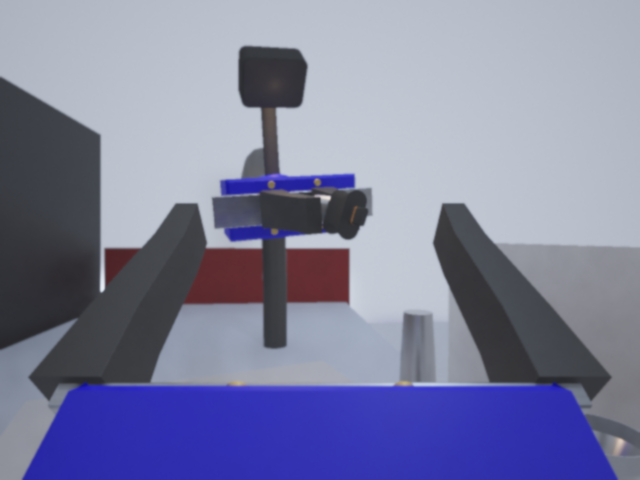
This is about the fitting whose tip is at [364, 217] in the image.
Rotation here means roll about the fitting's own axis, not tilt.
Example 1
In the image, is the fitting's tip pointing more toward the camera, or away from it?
toward

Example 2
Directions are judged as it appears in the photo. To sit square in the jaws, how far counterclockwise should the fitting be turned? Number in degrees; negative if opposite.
20

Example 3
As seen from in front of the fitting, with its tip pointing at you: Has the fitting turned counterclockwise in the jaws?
no

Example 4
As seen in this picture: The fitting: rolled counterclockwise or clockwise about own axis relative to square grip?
clockwise

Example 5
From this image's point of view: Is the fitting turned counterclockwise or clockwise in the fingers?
clockwise
